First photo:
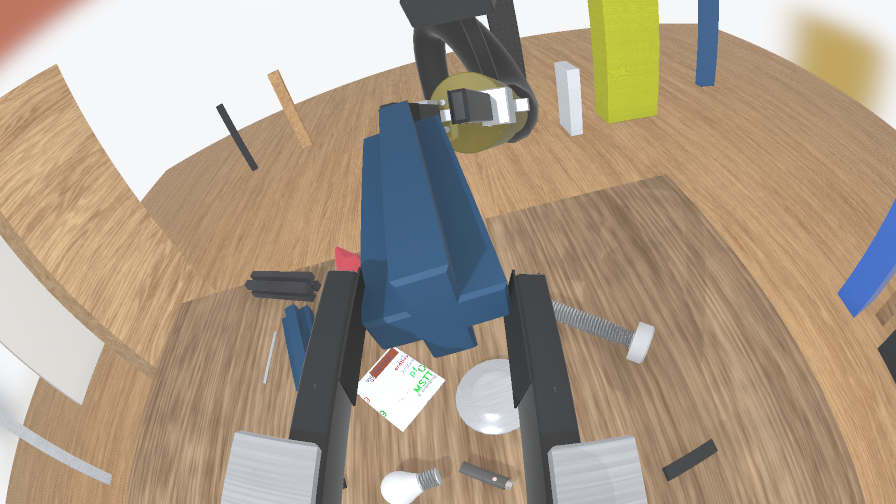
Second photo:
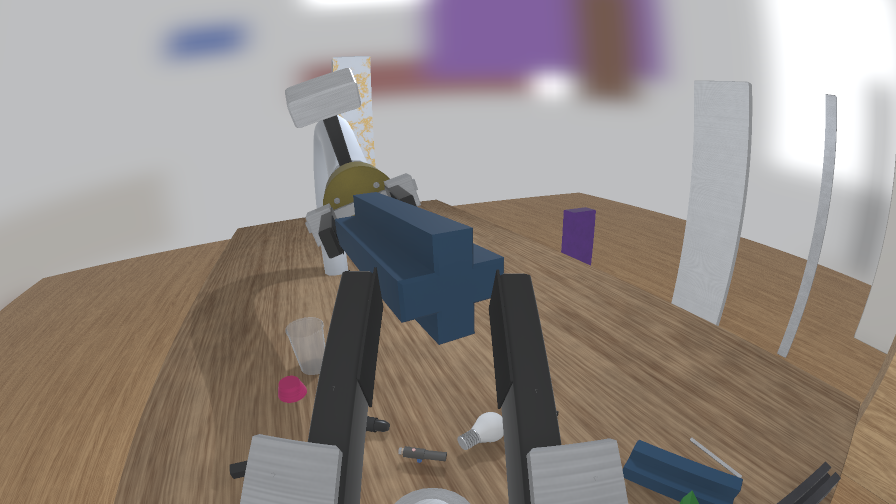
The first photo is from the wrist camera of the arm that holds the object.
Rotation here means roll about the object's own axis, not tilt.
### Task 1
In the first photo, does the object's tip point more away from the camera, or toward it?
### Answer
Away

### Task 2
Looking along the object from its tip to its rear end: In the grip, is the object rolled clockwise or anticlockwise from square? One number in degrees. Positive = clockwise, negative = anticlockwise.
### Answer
15.7
